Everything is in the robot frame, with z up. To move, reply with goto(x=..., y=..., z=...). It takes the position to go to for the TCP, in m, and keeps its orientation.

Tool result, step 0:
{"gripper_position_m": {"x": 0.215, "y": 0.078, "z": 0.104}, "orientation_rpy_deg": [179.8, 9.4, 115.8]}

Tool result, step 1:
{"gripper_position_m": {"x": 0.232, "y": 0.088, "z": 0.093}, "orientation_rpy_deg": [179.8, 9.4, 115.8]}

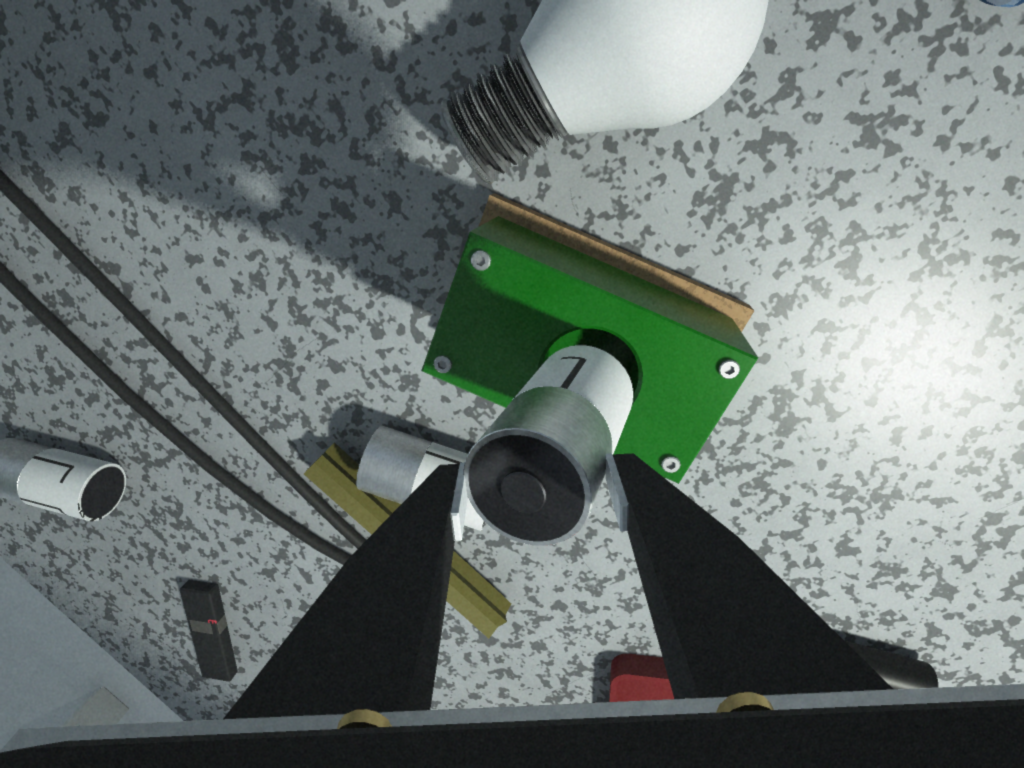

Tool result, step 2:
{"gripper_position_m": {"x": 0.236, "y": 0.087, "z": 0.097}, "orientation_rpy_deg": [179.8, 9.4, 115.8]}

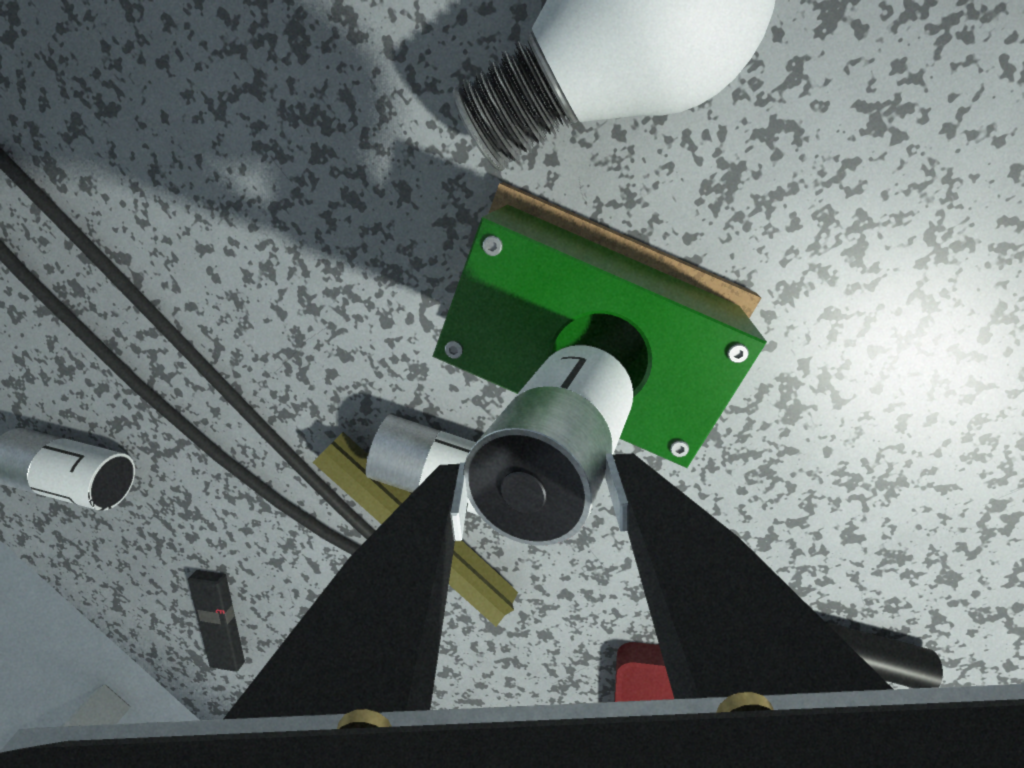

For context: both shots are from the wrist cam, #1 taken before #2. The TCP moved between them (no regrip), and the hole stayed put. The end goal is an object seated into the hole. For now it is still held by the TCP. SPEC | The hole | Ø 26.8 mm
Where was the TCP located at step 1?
{"x": 0.232, "y": 0.088, "z": 0.093}
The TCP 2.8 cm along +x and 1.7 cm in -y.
goto(x=0.264, y=0.070, z=0.097)
